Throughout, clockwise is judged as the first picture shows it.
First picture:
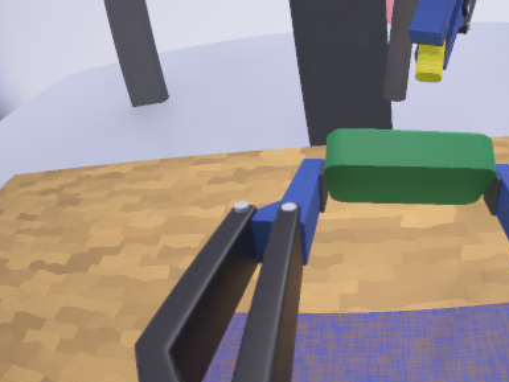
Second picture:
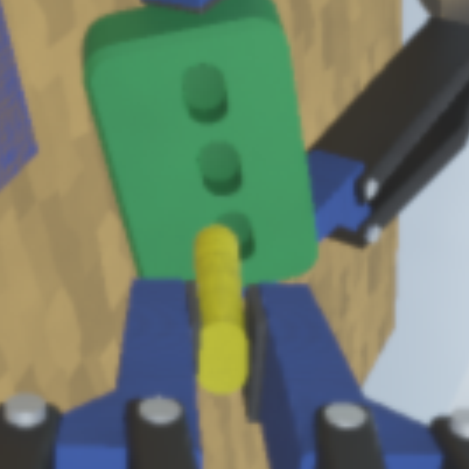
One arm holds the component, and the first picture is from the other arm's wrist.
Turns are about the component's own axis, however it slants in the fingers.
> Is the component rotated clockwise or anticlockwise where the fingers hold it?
clockwise

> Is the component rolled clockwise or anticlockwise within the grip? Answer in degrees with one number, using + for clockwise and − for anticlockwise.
5
